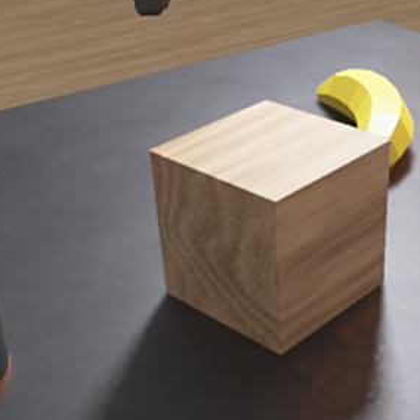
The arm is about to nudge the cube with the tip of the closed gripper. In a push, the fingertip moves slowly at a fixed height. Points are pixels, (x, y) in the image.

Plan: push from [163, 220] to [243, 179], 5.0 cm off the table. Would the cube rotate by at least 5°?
Yes.
